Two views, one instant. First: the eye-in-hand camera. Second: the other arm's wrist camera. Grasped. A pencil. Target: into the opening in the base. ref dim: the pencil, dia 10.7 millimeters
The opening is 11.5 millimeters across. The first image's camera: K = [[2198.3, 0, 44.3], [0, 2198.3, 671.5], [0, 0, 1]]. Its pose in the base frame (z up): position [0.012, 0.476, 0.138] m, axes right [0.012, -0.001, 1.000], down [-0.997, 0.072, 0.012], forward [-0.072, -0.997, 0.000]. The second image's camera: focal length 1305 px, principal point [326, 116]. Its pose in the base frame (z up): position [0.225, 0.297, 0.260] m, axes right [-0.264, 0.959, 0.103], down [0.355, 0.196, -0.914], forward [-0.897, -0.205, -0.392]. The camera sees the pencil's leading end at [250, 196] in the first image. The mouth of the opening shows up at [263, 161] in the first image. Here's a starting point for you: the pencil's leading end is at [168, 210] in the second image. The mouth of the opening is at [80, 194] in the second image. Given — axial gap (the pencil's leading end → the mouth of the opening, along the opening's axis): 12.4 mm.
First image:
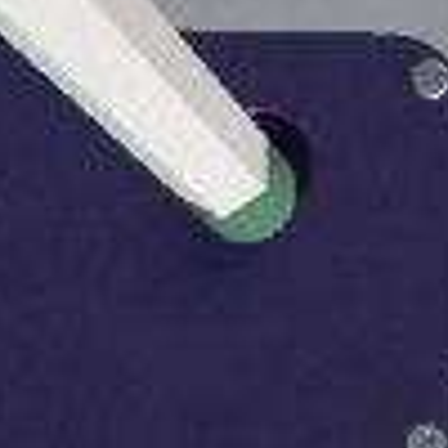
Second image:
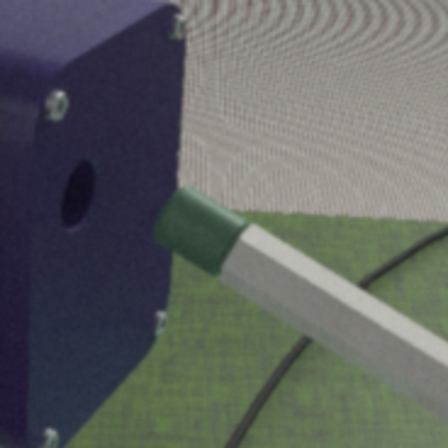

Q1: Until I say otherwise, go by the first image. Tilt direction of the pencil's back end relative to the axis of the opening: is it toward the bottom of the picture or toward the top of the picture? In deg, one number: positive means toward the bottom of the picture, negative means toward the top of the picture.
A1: -1

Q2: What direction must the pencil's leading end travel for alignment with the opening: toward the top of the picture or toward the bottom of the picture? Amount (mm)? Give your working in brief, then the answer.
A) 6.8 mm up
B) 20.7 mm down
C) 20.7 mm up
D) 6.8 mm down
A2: Leading end at [250, 196], opening at [263, 161]
Gap along the axis ≈ 12.4 mm
Pushed straight in, it lands at [240, 219]
Its miss has a component of 58.6 px toward the bottom of the picture
Scale that way ≈ 8.68 px/mm
Offset = 58.6 / 8.68 = 6.8 mm
So: A

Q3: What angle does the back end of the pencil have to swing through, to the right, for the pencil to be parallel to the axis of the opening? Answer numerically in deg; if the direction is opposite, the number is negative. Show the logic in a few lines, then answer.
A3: Leading end at [250, 196]
50 mm back along its center line: [122, 64]
If it were straight, that would be at [304, 71]
The difference has a component of 179.4 px to the left
At about 11.45 px/mm, that's 179.4 / 11.45 = 15.7 mm
Its back end leans asin(15.7 / 50) = 18° that way, so its leading end points to the right
So: 18

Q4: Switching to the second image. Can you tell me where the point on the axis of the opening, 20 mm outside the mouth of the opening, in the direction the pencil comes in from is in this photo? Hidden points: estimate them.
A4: [194, 225]

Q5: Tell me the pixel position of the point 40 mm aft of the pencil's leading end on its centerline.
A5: [378, 340]

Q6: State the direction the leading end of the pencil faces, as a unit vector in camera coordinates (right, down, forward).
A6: [-0.85, -0.50, 0.15]

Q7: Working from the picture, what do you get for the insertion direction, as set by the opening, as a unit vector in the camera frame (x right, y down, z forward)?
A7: [-0.94, -0.22, 0.27]

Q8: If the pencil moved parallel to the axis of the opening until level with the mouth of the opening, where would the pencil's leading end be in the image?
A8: [100, 192]

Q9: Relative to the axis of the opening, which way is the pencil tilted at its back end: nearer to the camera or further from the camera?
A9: further

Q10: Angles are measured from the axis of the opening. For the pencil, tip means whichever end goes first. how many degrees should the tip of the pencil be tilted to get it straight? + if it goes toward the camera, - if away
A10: -8°

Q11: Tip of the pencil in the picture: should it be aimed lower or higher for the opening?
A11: lower

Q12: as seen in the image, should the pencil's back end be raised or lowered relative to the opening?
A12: it should be raised.
